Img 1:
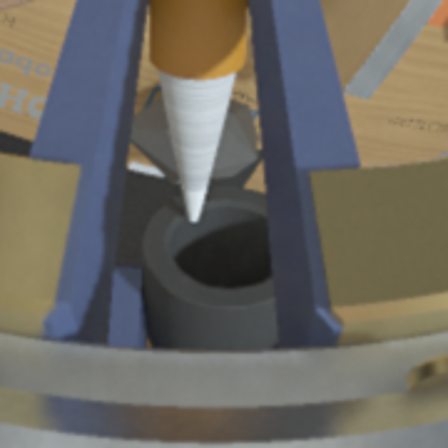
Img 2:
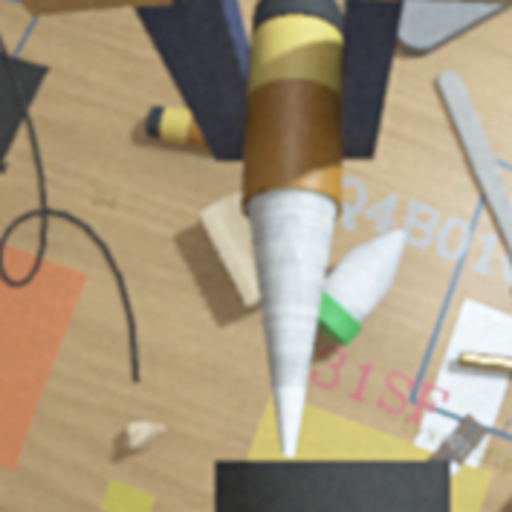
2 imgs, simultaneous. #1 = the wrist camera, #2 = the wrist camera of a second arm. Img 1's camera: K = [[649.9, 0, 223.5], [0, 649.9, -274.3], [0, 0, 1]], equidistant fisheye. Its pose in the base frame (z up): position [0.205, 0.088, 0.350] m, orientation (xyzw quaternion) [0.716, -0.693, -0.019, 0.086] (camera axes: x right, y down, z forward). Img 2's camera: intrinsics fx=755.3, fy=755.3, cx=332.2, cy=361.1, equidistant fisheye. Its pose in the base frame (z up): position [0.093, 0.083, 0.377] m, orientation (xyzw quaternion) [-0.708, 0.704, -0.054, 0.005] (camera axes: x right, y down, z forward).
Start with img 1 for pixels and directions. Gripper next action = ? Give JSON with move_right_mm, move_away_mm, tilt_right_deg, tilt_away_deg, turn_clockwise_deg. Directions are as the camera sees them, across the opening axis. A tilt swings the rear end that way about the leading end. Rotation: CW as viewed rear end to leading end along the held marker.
{"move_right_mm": 7.3, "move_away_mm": -5.8, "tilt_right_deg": 0, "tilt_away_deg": -6, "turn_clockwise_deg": 0}
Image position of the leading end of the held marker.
(193,218)
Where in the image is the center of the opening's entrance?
(228,242)
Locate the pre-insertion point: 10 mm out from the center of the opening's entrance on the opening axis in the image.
(230,212)
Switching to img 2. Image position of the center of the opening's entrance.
(332,460)
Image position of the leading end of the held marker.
(287,455)
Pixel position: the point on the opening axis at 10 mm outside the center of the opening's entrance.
(332,392)
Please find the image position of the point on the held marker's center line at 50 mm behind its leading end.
(292,166)
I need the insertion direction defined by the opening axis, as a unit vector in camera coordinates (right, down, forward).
[0.00, 0.99, -0.13]
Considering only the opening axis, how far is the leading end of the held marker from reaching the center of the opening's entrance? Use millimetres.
1 mm
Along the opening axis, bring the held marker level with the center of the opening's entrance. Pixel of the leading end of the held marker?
(287,459)
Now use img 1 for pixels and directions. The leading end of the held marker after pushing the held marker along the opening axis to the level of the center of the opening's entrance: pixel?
(193,220)
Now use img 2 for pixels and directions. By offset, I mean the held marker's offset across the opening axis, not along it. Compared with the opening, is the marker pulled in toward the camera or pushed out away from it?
Pushed out
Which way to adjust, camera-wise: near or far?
Near.
